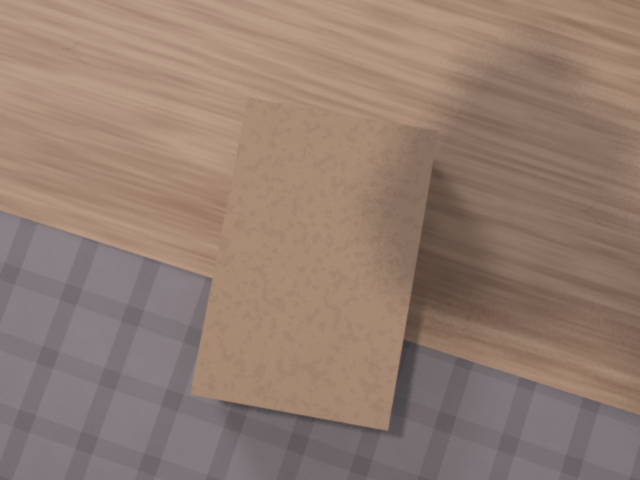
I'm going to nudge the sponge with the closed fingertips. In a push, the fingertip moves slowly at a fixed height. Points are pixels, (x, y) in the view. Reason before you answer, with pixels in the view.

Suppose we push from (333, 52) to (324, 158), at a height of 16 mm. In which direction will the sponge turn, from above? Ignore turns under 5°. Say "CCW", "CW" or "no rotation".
Center of mass: (316, 262)
The line of the push goes through the center of mass.
That leaves almost no lever to turn it.
Answer: no rotation
